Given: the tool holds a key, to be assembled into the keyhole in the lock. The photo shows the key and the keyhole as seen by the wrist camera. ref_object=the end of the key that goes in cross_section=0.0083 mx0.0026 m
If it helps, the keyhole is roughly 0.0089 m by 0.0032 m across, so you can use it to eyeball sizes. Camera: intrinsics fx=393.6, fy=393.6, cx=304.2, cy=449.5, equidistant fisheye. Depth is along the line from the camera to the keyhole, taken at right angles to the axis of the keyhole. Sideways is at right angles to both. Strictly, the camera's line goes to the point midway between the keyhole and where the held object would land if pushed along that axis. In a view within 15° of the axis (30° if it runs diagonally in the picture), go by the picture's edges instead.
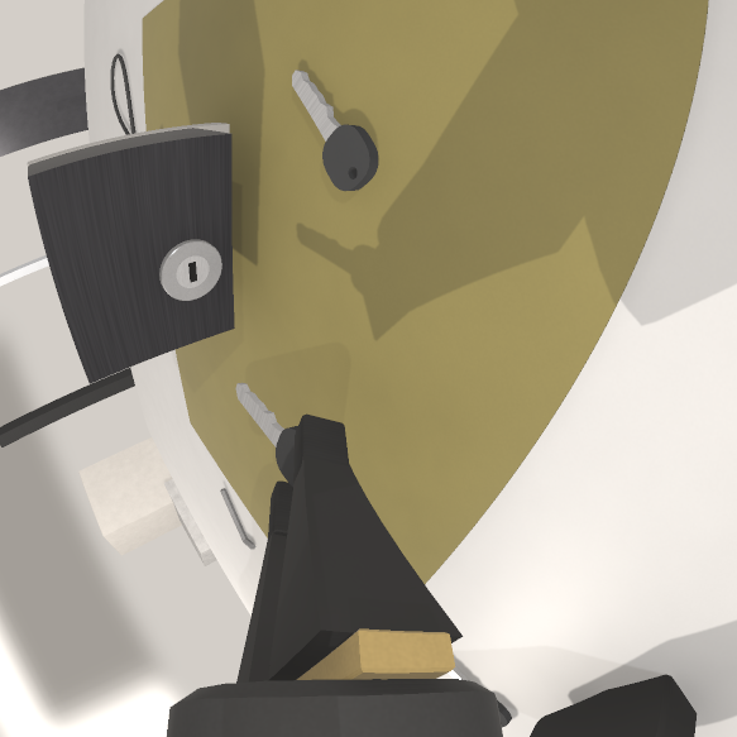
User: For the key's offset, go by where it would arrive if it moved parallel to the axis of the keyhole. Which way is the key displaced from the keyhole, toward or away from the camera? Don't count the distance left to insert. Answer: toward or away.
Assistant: away

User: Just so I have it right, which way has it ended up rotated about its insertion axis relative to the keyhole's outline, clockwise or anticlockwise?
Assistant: Clockwise

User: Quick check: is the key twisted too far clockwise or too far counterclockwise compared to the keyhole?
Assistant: clockwise
